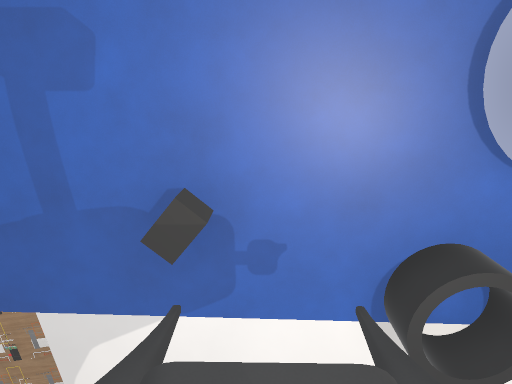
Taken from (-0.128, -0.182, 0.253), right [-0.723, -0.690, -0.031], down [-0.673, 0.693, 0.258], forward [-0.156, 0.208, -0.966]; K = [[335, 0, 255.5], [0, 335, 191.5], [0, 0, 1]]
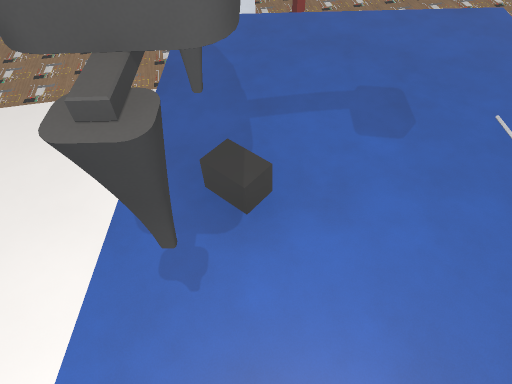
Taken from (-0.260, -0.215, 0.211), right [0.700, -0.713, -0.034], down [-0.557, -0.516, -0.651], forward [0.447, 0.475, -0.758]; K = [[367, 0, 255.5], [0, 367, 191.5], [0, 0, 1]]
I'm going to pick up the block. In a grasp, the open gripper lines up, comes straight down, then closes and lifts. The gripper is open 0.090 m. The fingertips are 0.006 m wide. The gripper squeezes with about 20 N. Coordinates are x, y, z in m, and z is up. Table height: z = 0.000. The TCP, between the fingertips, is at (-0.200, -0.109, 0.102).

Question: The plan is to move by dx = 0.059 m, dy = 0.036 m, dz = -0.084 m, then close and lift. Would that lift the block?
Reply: Yes.

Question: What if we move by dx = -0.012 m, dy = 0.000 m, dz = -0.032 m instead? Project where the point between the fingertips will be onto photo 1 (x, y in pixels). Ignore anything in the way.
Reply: (281, 289)

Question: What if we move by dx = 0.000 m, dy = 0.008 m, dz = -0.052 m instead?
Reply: (259, 270)

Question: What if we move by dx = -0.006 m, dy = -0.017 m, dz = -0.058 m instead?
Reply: (291, 247)
